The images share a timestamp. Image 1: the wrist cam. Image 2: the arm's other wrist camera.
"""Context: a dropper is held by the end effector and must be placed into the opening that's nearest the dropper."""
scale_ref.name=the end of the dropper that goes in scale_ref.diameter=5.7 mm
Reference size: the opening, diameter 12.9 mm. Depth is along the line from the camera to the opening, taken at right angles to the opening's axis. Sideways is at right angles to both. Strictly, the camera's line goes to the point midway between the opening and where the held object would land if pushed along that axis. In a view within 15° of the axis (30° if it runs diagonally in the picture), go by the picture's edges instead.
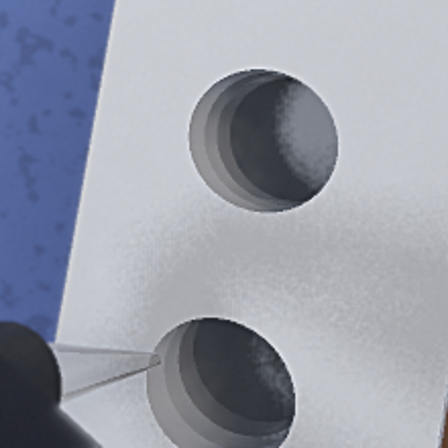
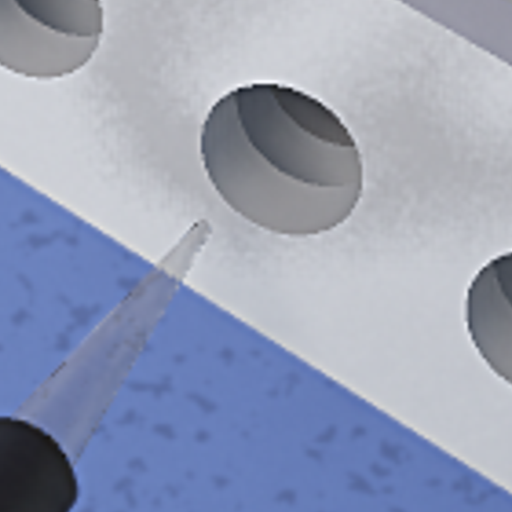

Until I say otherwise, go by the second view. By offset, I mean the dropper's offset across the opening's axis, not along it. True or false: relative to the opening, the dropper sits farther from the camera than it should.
True

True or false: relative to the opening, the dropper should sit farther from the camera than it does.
False

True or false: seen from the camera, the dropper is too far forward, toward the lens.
False

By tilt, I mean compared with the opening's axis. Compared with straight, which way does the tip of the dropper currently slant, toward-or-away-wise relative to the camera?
Toward the camera

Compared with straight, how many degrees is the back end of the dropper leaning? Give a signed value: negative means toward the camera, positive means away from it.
+10.4°

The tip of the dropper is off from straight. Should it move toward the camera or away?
away

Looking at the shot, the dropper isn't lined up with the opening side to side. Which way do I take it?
Right

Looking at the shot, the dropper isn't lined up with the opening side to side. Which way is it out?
Left

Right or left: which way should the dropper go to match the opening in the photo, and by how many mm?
Right, 1.7 mm
